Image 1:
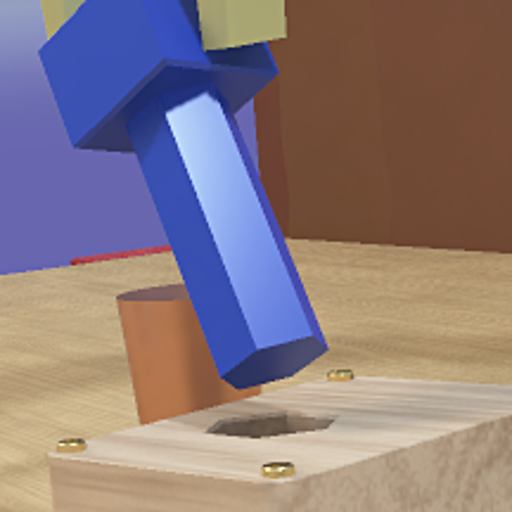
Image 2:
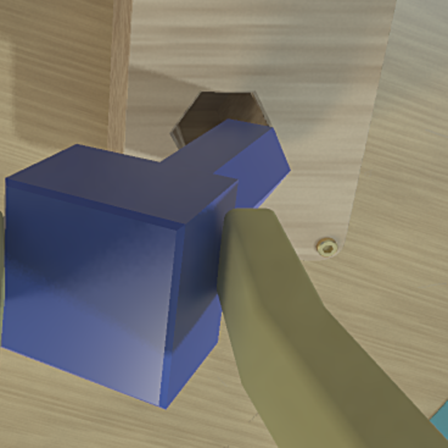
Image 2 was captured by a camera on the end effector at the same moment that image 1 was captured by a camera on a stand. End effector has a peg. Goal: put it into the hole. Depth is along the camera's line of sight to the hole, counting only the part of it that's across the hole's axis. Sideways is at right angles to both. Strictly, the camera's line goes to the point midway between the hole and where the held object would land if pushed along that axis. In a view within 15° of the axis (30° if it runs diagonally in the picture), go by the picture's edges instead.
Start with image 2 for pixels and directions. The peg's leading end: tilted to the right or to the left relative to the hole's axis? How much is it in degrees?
23 degrees right
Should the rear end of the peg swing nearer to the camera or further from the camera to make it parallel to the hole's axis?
Further
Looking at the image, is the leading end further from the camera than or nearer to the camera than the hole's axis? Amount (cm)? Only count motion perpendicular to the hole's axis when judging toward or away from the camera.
0.30 cm further
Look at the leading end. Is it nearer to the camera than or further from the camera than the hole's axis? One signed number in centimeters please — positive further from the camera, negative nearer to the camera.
0.30
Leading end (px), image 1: [274, 363]
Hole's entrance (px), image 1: [271, 424]
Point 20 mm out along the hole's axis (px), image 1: [263, 328]
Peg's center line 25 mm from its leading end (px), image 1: [233, 258]
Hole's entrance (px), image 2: [222, 133]
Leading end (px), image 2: [245, 161]
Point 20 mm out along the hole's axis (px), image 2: [237, 168]
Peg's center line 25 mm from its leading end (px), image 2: [212, 187]
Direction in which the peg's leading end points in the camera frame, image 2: [0.51, -0.25, 0.83]
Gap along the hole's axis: 1.32 cm
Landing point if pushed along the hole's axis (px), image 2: [235, 138]
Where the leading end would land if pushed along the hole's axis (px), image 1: [280, 426]
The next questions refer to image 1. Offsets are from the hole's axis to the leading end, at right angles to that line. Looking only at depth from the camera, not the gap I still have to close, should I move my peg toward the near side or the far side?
Toward the far side.
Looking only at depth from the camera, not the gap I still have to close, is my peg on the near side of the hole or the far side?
It's on the near side.
